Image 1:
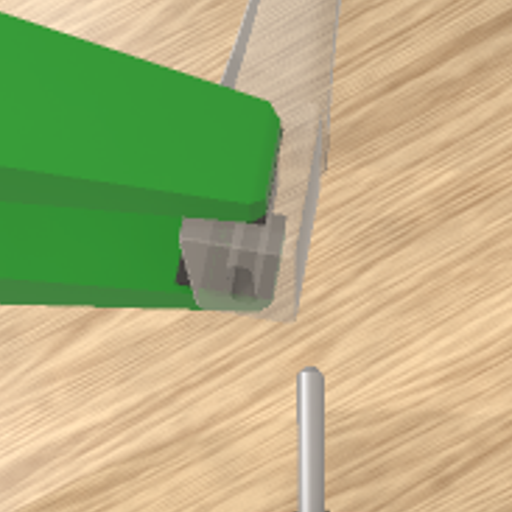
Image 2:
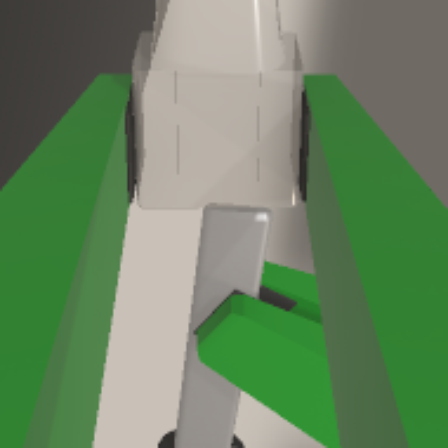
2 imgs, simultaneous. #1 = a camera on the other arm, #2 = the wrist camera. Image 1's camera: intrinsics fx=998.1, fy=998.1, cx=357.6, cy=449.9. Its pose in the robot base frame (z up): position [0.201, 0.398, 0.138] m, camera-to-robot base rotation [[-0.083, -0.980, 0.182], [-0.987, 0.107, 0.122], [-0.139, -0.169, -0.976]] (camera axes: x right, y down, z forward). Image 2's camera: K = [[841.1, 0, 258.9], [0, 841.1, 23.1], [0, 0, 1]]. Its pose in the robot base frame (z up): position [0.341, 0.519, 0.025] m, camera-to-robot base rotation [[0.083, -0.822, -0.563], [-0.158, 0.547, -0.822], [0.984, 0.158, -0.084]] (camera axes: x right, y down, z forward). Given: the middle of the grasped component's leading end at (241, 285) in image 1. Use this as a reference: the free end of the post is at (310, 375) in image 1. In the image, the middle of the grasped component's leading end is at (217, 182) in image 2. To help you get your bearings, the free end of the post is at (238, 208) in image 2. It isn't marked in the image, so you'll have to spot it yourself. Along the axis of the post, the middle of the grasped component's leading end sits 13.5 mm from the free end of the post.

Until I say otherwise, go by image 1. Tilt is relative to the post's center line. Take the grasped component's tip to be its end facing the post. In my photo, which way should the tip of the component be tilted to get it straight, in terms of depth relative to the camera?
Away from the camera
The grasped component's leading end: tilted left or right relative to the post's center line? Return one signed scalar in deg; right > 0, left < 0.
-10
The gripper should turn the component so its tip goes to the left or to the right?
So the tip goes to the right.
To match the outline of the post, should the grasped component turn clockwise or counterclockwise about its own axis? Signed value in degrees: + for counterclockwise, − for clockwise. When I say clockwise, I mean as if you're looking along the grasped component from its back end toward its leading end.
0
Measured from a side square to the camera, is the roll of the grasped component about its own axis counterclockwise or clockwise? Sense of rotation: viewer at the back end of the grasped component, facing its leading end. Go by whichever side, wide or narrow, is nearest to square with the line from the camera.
clockwise
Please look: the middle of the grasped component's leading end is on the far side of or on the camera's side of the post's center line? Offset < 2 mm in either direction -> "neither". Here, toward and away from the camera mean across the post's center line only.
far side
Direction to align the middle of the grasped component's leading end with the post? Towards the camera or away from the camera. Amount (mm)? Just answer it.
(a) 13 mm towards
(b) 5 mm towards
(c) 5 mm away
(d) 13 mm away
b
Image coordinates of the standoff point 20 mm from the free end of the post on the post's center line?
(309, 226)
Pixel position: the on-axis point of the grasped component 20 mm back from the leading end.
(267, 154)
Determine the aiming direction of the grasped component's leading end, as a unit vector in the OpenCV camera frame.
[-0.15, 0.96, -0.24]
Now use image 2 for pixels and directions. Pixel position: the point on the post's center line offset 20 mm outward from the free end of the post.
(253, 114)
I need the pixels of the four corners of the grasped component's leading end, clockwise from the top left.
(144, 158), (290, 157), (298, 208), (136, 209)
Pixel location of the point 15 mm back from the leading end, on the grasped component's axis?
(218, 92)
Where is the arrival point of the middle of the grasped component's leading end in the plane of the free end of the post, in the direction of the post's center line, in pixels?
(209, 246)
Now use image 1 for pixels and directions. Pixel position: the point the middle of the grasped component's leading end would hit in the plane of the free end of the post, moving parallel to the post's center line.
(241, 383)
